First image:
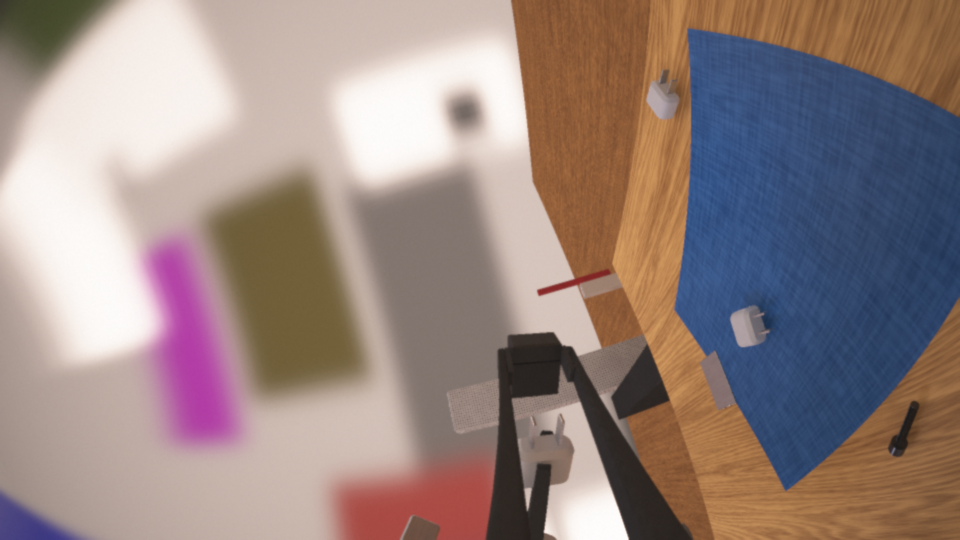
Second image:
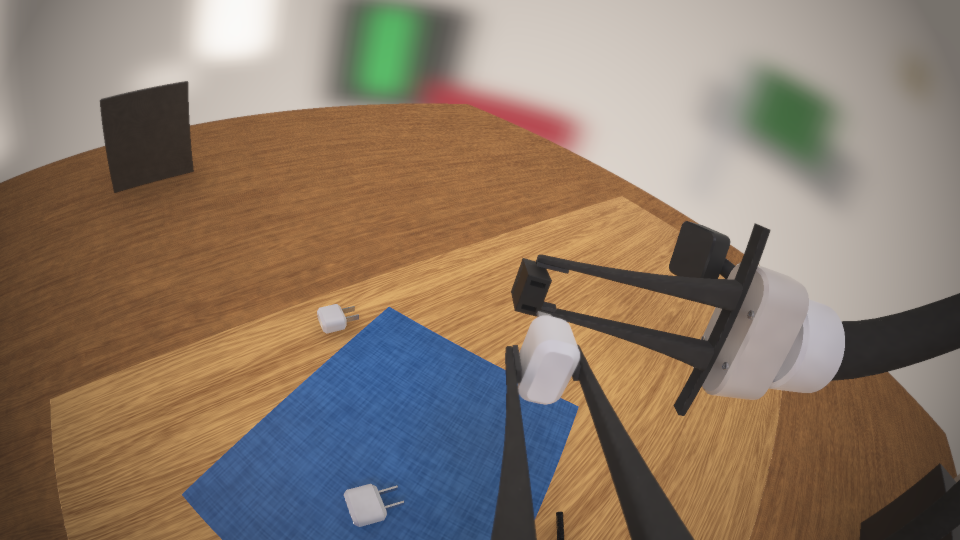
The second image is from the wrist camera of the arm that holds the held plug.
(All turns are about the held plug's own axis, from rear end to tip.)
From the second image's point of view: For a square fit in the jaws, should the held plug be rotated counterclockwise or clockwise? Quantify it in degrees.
17° counterclockwise
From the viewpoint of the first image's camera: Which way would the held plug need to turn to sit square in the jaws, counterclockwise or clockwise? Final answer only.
Clockwise
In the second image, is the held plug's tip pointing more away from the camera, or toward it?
Away
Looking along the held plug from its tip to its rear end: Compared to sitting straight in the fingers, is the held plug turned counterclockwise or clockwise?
Counterclockwise
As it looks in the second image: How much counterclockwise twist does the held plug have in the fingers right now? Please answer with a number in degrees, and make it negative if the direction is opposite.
-17
